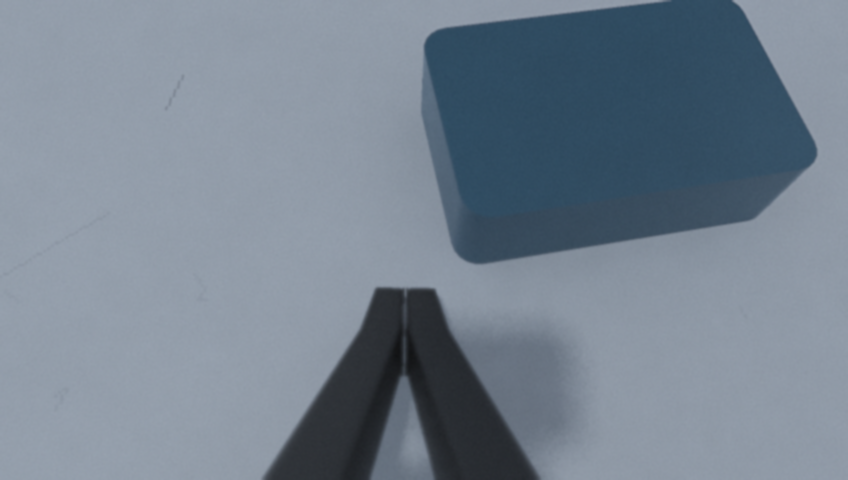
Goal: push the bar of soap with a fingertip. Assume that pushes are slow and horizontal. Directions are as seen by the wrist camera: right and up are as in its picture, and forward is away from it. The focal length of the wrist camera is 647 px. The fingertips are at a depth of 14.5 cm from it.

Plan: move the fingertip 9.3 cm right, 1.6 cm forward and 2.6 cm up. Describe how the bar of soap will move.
It slides along with almost no turn.
